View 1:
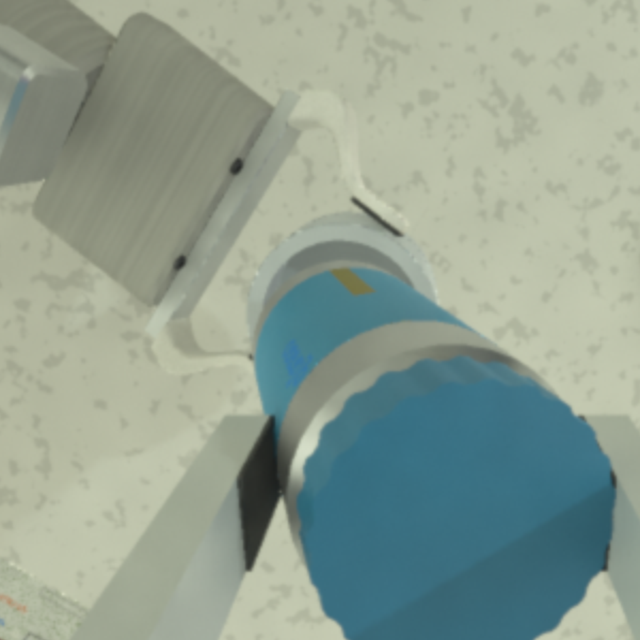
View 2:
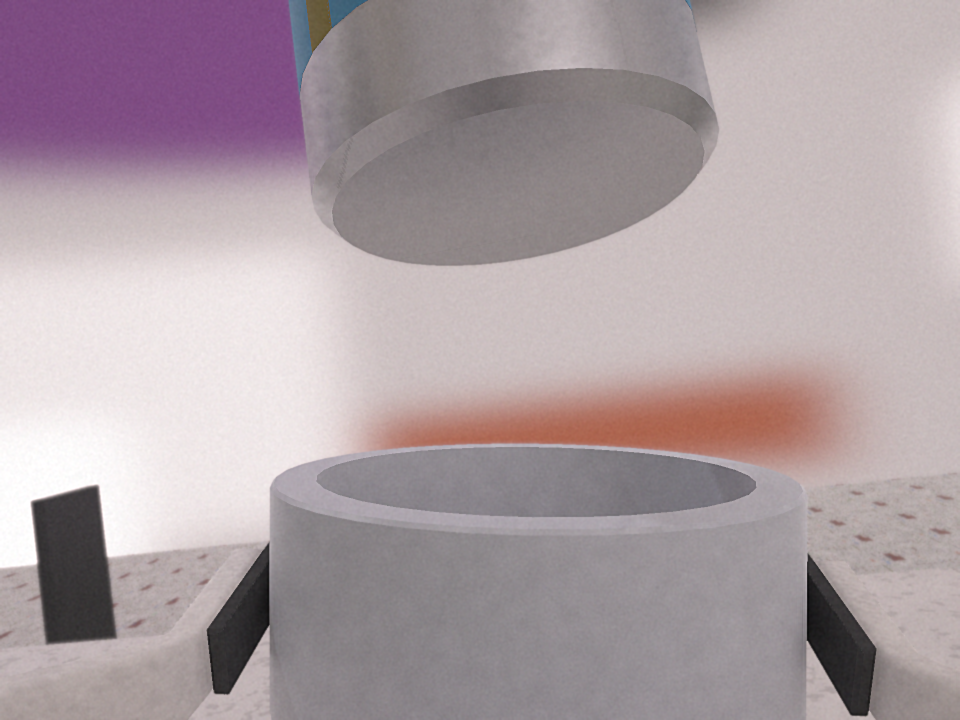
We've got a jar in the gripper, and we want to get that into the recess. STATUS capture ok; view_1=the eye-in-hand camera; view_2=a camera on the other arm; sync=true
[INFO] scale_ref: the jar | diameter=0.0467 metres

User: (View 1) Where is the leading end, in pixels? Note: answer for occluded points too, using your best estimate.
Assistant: [343, 351]

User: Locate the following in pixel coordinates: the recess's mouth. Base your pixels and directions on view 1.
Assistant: [342, 322]

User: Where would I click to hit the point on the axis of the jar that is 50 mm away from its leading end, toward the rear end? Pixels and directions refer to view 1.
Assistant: [383, 409]

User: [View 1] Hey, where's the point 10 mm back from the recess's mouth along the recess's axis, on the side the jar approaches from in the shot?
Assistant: [339, 330]

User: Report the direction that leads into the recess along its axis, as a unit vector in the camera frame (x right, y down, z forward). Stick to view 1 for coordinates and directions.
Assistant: [0.00, -0.38, 0.92]

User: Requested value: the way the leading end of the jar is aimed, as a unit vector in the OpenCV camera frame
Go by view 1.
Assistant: [-0.26, -0.35, 0.90]

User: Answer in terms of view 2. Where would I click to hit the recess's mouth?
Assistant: [532, 472]

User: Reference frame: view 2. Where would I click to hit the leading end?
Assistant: [517, 201]

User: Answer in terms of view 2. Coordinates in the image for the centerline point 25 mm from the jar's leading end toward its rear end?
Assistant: [484, 12]

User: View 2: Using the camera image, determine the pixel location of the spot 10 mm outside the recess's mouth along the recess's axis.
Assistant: [532, 384]

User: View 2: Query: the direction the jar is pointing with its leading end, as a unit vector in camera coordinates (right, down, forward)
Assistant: [0.15, 0.97, -0.20]

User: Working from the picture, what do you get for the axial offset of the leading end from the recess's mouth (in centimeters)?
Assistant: 3.11 cm

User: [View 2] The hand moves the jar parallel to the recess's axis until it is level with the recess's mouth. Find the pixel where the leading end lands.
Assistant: [516, 468]

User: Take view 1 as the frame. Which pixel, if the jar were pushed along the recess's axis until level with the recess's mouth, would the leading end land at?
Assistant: [353, 323]

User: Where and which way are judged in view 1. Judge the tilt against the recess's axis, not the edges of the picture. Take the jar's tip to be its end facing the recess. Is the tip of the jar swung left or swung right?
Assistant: It's swung left.

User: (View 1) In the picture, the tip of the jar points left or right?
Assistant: left

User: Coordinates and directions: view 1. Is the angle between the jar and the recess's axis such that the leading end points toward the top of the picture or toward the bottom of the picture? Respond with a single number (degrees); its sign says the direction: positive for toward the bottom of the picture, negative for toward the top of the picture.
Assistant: +1

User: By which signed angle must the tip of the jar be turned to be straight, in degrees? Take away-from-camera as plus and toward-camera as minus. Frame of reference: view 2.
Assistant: +12°

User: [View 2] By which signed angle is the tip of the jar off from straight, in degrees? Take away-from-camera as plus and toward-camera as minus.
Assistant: -12°
